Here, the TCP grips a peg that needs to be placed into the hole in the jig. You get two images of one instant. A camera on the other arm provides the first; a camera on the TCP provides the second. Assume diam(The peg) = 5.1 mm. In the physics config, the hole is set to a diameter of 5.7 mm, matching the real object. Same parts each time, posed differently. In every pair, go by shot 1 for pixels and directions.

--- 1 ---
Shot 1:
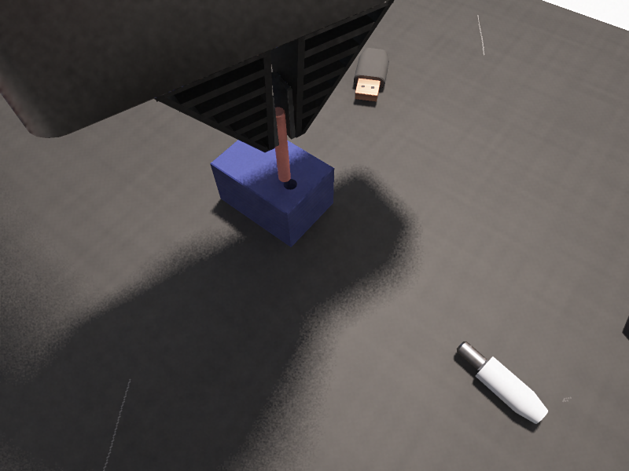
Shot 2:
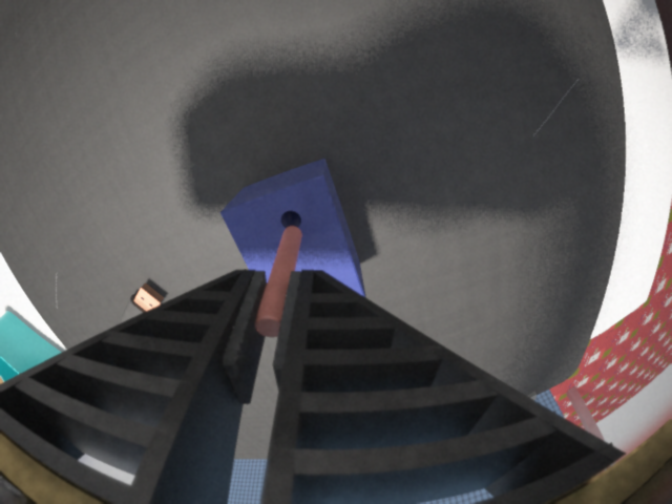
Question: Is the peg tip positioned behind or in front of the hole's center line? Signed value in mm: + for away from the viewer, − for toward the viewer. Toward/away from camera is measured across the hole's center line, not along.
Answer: 3.4
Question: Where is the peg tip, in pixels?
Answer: [284, 177]
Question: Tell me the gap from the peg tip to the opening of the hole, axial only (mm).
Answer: 0.4

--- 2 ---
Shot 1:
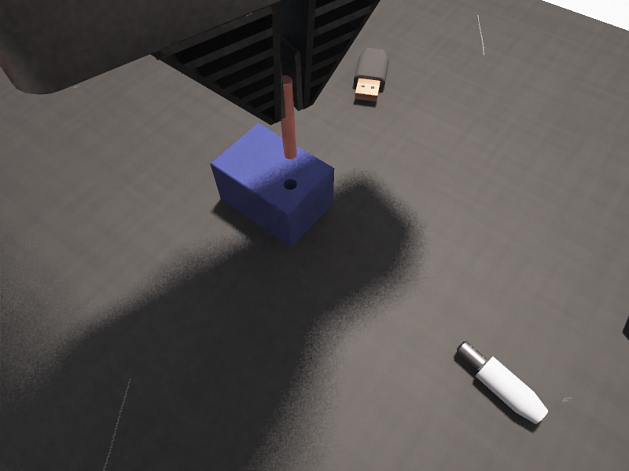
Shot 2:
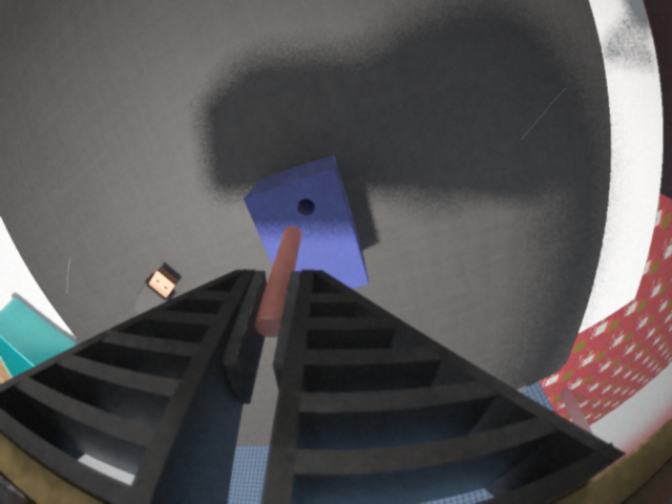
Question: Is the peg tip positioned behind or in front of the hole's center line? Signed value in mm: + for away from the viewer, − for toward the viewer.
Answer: 3.7
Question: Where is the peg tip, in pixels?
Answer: [290, 155]
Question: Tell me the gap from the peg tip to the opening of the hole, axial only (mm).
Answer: 13.7

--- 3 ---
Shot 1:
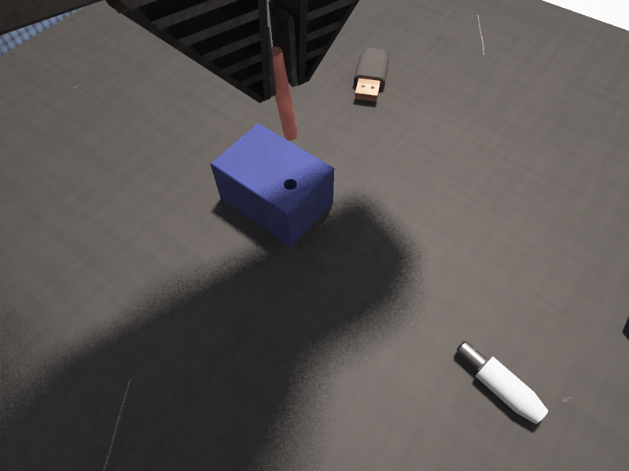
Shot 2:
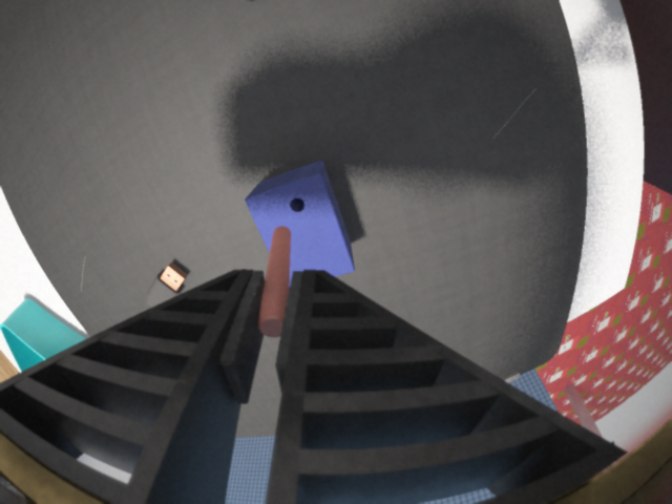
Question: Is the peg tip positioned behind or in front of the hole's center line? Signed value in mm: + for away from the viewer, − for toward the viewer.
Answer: -1.2
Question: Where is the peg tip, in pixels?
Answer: [291, 135]
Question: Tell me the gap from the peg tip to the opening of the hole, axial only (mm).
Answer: 29.6

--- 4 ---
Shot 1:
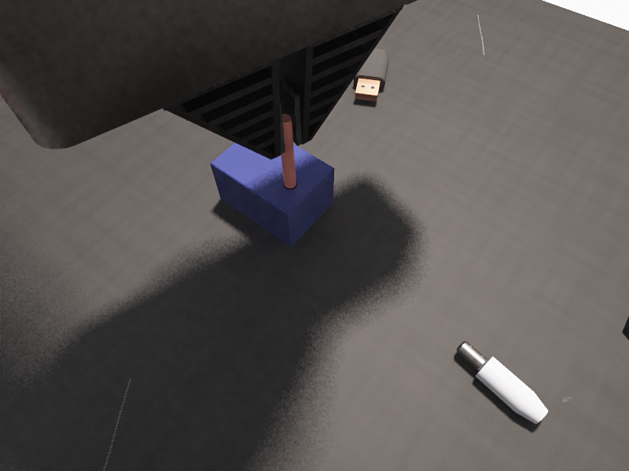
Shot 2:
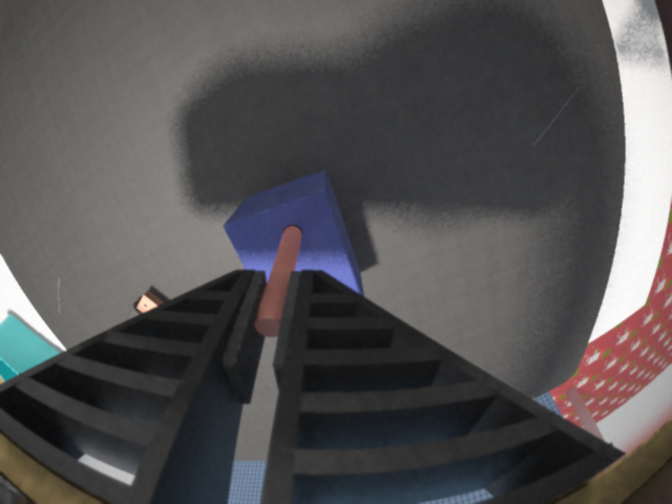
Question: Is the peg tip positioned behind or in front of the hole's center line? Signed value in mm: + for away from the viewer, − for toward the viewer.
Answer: 0.0
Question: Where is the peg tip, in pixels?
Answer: [290, 184]
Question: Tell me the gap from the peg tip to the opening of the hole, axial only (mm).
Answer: 0.2

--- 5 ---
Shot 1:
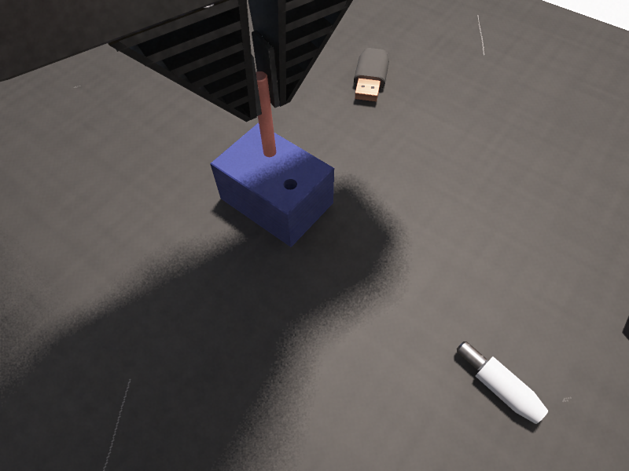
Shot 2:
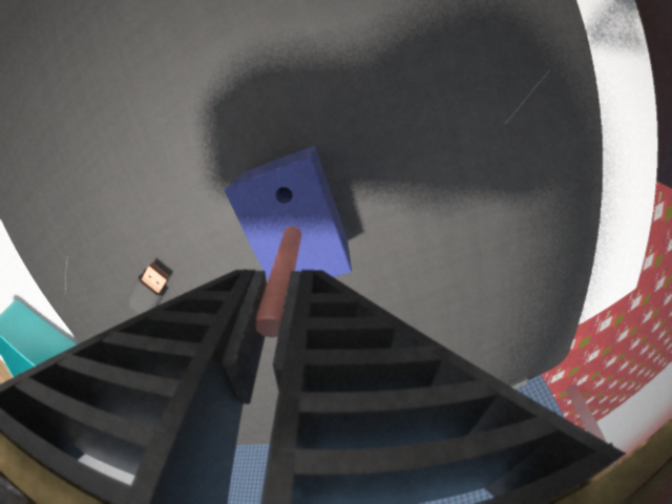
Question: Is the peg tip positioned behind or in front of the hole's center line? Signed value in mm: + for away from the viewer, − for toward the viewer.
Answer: 3.7
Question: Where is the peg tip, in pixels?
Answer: [269, 152]
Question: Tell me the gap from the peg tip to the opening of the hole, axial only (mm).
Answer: 16.2

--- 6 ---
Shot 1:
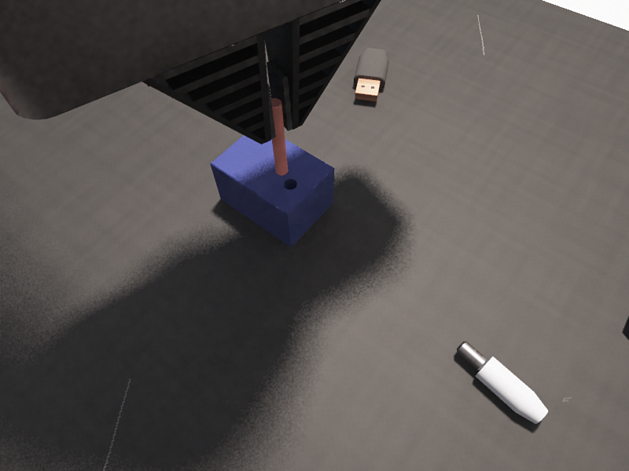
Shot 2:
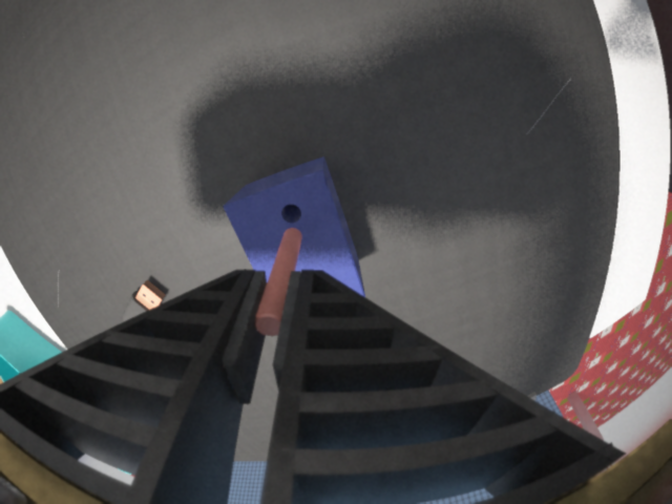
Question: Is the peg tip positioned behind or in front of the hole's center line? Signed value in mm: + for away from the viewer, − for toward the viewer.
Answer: 4.4
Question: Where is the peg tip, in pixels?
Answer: [281, 171]
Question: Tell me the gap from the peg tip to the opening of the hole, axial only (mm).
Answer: 3.7
